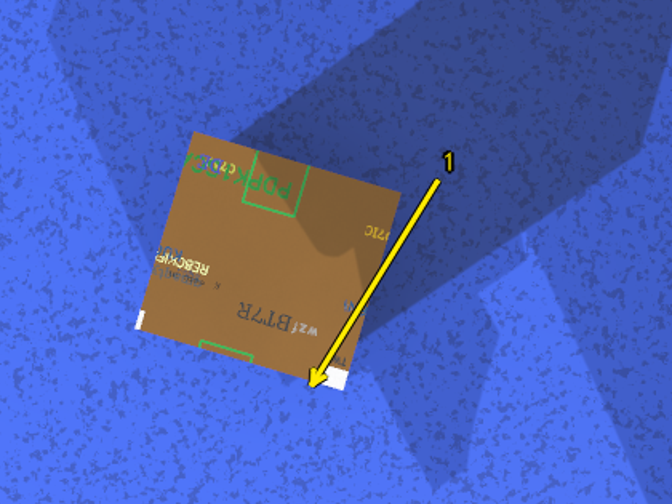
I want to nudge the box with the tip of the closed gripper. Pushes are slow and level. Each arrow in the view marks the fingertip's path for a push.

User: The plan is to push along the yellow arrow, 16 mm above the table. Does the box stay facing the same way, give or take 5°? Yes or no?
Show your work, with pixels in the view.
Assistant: The push goes from (437, 181) to (312, 384).
In the view, it goes mostly down.
The center of mass is at (272, 257).
The push's line passes right of the center of mass.
Pushing down, right of the center of mass, turns it clockwise.
Answer: No
